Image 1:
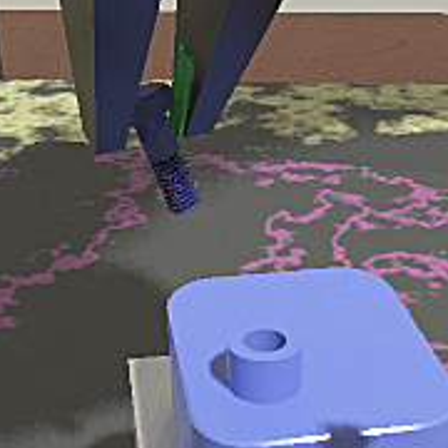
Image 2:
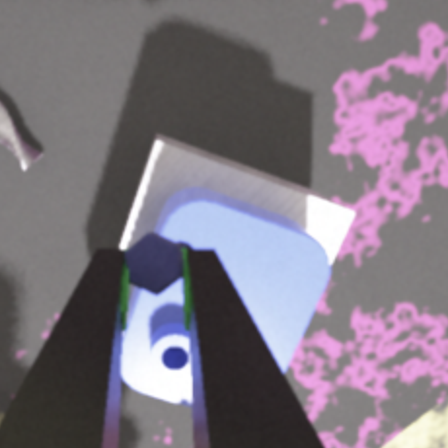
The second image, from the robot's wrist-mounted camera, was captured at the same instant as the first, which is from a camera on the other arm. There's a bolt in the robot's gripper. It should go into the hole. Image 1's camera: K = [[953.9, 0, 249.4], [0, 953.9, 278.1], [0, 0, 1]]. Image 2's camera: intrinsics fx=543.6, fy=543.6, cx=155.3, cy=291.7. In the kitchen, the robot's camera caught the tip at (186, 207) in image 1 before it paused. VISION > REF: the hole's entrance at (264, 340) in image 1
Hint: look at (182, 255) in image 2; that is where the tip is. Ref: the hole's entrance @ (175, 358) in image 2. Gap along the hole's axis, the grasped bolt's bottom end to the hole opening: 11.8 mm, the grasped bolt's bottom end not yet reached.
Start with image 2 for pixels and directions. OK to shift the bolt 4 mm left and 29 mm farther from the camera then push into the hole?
No. Tilt the bolt's rear end 15 deg right and 12 deg farther from the camera, pivoting on its tip. Then make that move, and slide it straight in.

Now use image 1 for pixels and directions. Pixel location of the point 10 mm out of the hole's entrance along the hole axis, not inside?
(265, 284)

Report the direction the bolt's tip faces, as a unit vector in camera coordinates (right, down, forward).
[0.33, 0.84, 0.43]

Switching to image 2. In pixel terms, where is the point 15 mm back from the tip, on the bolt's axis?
(162, 261)

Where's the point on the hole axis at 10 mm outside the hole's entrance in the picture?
(176, 377)

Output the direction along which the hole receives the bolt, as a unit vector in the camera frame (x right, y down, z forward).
[0.00, -0.32, 0.95]

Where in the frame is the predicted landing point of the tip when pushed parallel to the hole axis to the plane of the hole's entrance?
(179, 241)

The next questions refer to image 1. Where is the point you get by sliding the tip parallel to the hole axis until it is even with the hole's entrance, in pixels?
(188, 266)
